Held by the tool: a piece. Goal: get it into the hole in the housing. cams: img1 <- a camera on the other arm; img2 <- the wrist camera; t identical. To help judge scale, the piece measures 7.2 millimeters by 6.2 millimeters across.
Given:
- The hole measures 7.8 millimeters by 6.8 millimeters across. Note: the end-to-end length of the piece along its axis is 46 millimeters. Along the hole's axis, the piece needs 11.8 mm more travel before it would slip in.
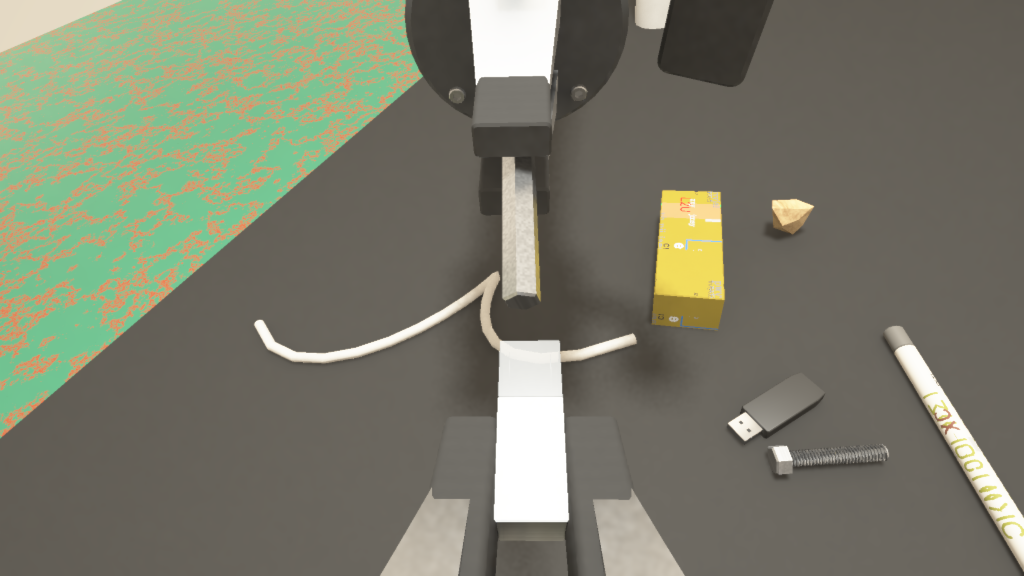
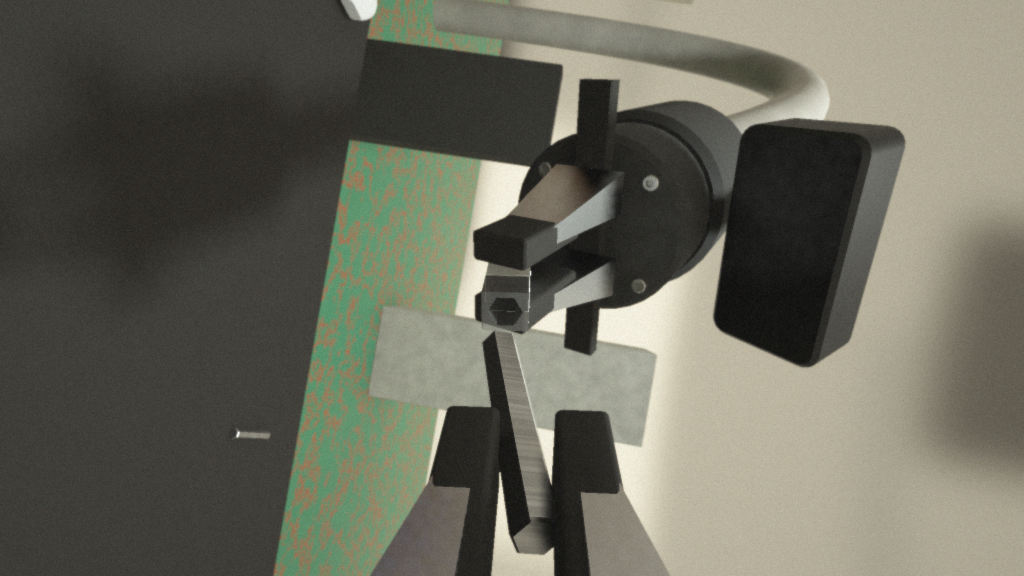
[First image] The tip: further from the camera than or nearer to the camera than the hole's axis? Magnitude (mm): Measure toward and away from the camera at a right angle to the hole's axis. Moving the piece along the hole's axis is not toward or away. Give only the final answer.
Further, 0.5 mm
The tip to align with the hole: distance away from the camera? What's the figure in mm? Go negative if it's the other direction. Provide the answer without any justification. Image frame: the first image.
-0.5
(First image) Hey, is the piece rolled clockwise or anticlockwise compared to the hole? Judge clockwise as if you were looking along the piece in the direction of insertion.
Clockwise
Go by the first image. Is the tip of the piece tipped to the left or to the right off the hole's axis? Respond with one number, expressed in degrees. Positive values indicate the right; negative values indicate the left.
1
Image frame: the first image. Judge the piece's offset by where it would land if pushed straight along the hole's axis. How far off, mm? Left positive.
1.4 mm
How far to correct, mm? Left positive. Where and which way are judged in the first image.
-1.4 mm
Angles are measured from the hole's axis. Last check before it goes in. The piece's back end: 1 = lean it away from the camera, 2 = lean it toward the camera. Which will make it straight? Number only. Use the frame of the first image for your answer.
1
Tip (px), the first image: (521, 302)
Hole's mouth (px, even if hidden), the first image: (529, 357)
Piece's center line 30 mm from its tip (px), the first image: (519, 174)
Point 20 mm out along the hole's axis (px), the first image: (529, 266)
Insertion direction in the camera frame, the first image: [-0.01, 0.79, -0.62]
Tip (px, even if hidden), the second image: (499, 343)
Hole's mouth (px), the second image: (505, 311)
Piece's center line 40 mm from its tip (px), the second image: (529, 498)
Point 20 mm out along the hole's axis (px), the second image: (499, 359)
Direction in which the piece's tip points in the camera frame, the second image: [-0.12, -0.42, 0.90]
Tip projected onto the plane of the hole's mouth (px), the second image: (502, 317)
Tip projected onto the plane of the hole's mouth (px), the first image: (521, 359)
